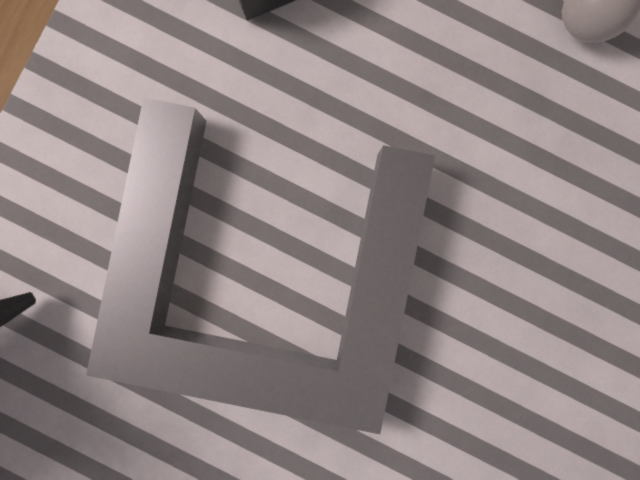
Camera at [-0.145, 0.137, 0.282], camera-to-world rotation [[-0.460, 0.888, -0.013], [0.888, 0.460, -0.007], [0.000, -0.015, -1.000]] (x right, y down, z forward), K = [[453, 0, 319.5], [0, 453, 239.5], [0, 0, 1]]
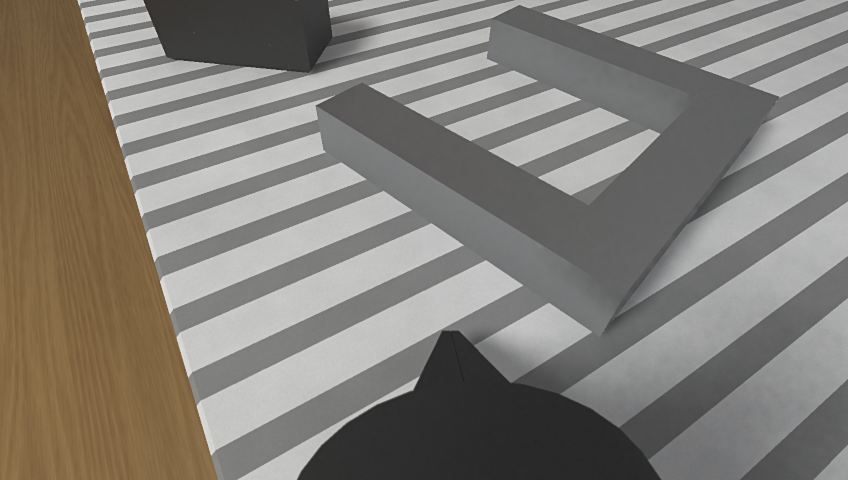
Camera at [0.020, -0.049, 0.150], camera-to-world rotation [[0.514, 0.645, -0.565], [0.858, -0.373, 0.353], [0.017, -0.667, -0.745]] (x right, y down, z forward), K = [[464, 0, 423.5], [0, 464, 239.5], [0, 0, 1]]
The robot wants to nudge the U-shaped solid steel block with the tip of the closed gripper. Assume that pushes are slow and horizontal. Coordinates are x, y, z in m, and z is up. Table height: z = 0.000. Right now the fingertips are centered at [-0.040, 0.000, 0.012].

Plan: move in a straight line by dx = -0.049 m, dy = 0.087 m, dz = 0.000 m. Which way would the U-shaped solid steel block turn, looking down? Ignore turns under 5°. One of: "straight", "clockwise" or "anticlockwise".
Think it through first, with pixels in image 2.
The push goes from [449, 347] to [551, 178].
In image 2, it goes mostly up.
The center of mass is at [576, 137].
The push's line passes through the center of mass.
Pushing up, through the center of mass, slides it with almost no turn.
Answer: straight
